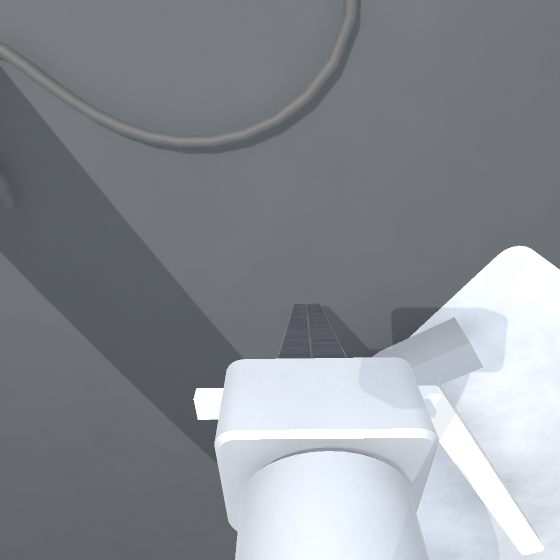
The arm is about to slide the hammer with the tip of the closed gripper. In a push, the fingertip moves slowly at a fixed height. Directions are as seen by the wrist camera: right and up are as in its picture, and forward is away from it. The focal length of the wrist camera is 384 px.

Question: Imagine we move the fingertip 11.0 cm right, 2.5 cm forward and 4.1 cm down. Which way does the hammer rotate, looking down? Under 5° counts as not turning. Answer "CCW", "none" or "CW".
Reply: CW
